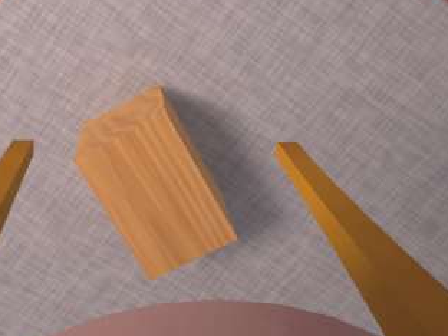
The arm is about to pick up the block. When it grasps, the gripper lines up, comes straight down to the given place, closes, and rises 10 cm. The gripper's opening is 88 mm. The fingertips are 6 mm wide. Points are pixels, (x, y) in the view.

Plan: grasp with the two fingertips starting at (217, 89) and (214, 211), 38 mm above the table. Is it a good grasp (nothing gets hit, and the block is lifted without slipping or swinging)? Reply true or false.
false
